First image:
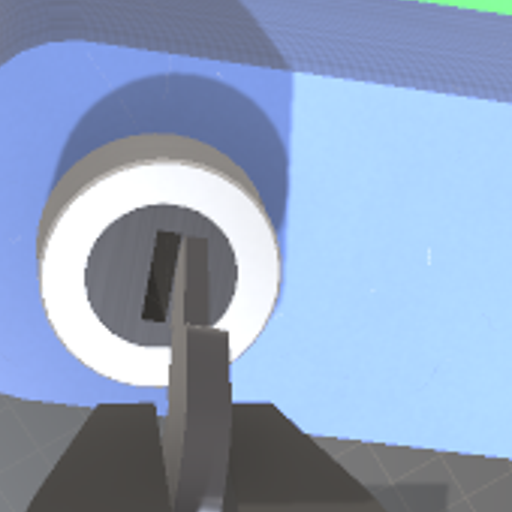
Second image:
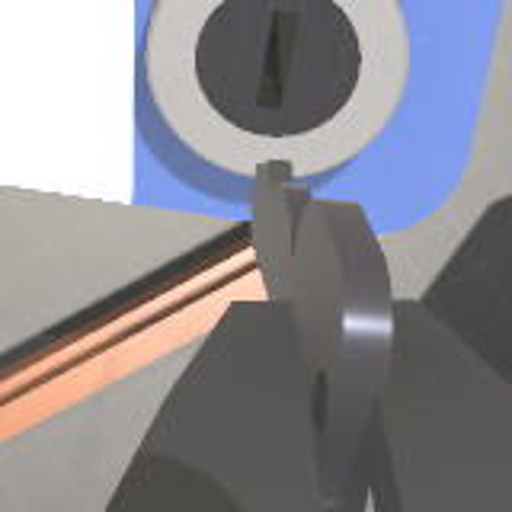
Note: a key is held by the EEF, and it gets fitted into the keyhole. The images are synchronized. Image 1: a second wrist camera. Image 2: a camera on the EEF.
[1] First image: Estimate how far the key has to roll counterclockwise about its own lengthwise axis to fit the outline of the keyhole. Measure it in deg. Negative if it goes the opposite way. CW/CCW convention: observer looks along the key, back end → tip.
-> -1
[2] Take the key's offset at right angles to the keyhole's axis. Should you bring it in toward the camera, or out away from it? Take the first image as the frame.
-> Out away from it
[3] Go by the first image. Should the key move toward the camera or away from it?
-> away
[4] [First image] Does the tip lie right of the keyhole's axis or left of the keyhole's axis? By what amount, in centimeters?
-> right, 0.26 cm
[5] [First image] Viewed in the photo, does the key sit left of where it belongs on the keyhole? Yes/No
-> No
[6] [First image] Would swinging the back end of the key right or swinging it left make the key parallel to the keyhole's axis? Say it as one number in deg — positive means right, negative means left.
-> 7
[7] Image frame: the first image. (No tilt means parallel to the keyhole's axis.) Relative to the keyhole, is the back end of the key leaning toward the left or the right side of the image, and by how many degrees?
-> Toward the left side, 7 degrees
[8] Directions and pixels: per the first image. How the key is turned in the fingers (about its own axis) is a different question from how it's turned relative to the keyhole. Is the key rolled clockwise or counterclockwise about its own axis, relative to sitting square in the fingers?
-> clockwise
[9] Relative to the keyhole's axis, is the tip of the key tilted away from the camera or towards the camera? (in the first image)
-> towards
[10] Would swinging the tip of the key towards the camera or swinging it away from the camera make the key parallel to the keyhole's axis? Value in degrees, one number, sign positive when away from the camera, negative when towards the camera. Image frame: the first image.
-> 3
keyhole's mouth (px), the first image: (161, 276)
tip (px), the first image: (188, 266)
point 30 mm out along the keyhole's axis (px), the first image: (198, 427)
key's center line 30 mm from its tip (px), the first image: (187, 461)
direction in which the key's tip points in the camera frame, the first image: [0.04, -0.29, 0.96]
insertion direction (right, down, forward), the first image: [-0.07, -0.21, 0.97]
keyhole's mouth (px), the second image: (278, 60)
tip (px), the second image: (265, 179)
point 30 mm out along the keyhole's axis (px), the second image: (286, 215)
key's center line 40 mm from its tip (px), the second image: (349, 419)
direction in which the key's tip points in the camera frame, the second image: [-0.12, -0.18, 0.98]
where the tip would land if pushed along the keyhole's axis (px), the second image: (264, 121)
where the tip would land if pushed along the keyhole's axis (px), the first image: (174, 218)
